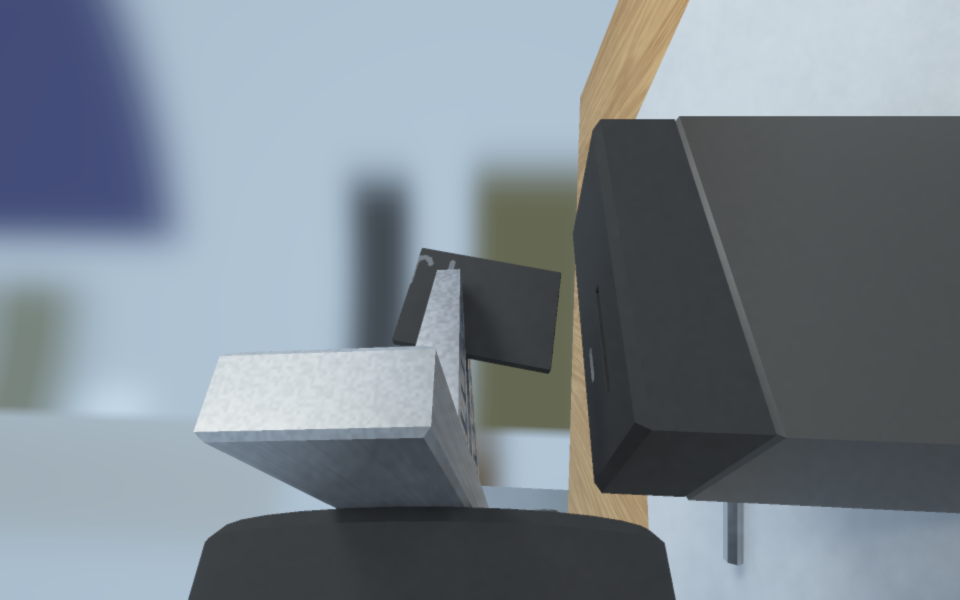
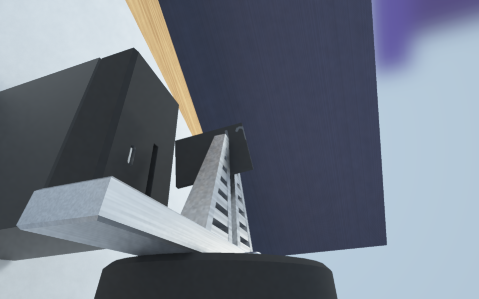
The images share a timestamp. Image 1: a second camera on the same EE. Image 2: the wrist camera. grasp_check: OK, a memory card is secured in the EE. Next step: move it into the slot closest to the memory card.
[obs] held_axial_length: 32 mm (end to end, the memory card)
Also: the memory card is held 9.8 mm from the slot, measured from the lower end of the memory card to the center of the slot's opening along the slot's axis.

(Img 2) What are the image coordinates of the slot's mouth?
[152, 169]
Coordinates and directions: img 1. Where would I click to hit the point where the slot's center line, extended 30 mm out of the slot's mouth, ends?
[460, 332]
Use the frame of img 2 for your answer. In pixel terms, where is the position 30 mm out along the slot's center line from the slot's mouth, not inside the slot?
[217, 156]
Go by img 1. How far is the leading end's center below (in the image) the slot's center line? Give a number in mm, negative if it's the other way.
-3.1
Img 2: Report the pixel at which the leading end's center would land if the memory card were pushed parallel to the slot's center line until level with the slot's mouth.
[156, 167]
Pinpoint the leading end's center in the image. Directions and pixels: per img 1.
[555, 320]
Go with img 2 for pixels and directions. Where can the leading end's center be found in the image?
[176, 163]
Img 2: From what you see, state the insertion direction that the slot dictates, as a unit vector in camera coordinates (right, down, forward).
[-0.96, 0.20, 0.21]
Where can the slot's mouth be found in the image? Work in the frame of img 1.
[601, 336]
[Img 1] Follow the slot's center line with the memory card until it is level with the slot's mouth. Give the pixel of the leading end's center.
[603, 321]
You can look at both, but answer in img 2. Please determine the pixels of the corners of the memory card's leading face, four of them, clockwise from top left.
[174, 140], [176, 143], [177, 189], [175, 187]
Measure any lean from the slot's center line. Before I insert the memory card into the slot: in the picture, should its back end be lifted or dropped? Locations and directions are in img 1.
Dropped
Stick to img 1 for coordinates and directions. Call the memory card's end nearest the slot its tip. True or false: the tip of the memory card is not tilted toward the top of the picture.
True
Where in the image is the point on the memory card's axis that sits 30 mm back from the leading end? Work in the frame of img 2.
[242, 145]
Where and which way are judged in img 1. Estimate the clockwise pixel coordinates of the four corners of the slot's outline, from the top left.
[597, 284], [610, 388], [606, 395], [595, 292]
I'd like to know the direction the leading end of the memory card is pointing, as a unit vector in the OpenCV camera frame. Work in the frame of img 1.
[0.98, 0.18, -0.05]
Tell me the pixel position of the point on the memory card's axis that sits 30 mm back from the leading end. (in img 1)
[417, 294]
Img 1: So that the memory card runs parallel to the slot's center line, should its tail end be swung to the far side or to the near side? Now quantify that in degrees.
Far side, 1 deg
